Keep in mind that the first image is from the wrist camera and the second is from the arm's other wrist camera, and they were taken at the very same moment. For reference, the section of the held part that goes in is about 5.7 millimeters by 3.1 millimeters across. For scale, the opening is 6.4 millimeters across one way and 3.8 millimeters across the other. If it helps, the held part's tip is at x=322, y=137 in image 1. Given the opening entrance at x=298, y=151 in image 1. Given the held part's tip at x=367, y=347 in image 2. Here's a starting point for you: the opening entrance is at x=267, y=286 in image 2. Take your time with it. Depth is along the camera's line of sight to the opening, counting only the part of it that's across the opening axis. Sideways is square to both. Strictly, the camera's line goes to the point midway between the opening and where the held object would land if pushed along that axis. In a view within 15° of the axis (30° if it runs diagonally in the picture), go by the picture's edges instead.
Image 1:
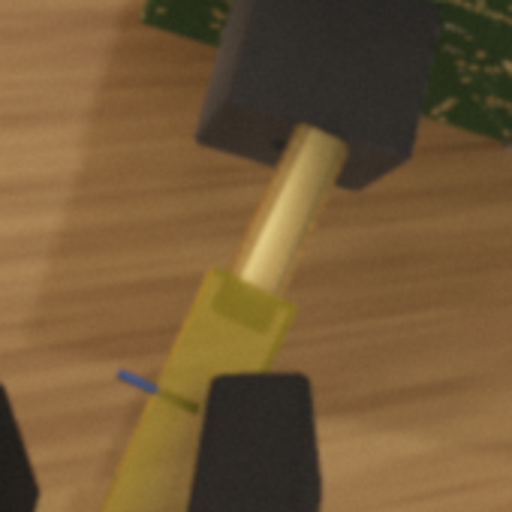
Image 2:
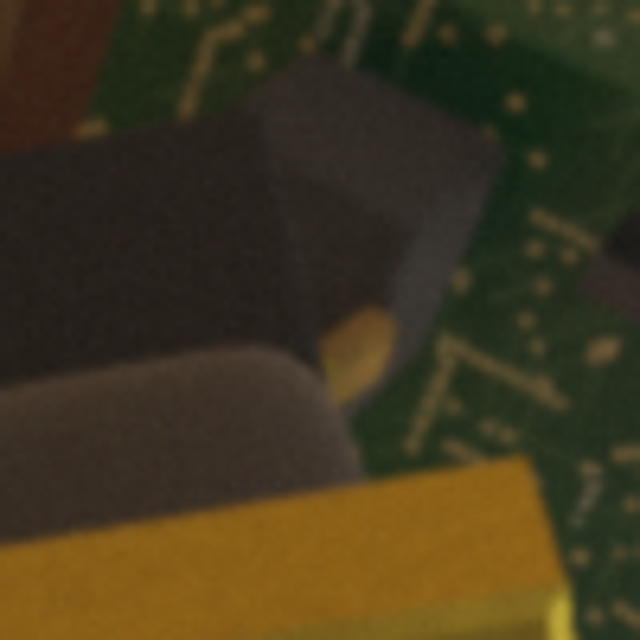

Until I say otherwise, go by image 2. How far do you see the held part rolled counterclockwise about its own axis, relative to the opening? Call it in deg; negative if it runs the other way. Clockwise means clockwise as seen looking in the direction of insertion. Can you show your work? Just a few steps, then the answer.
Across its tip, its midline runs from x=348, y=336 to x=387, y=357
Matched to the opening, that would run from x=348, y=336 to x=387, y=357
So it's rolled about 0°
Answer: 0

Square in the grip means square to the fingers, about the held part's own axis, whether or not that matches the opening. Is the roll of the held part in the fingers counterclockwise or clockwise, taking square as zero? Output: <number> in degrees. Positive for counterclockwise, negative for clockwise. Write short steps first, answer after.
Across its tip, its midline runs from x=348, y=336 to x=387, y=357
Square in the fingers, that would run from x=346, y=345 to x=389, y=348
So it's rolled about 25° clockwise
Answer: -25

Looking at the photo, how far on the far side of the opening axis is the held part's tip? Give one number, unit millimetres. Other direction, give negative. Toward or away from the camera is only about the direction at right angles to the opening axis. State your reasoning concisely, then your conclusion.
Image 2: tip at x=367, y=347, opening at x=267, y=286
Image 1: tip at x=322, y=137, opening at x=298, y=151
Let g be the gap along the axis, d the offset away from image 2's camera, and s the offset downward in image 2
s ≈ 7.8 mm
In image 2 it looks -2.5 mm out along the axis: 0.56 g + 0.83 d - 0.03 s = -2.5
In image 1 it looks -1.8 mm out along the axis: 0.95 g + 0.17 d - 0.25 s = -1.8
Solving: g = 0.7 mm, d = -3.2 mm
Answer: -3.2

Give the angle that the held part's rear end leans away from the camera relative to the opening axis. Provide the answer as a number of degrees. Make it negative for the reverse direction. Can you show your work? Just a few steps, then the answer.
If it were straight, the held part would be seen about 33° from end-on
It's seen about 24° from end-on
Its rear end leans 33 - 24 = 9° towards the camera, so its tip points away from the camera
Answer: -9
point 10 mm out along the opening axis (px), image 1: x=275, y=245
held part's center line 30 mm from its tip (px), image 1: x=183, y=439
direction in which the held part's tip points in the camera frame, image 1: [0.35, -0.82, 0.46]
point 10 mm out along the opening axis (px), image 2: x=203, y=340
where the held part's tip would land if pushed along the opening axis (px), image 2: x=371, y=343
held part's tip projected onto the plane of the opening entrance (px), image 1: x=324, y=131

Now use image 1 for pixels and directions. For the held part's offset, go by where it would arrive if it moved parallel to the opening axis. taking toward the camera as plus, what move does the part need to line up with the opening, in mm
-8.2 mm
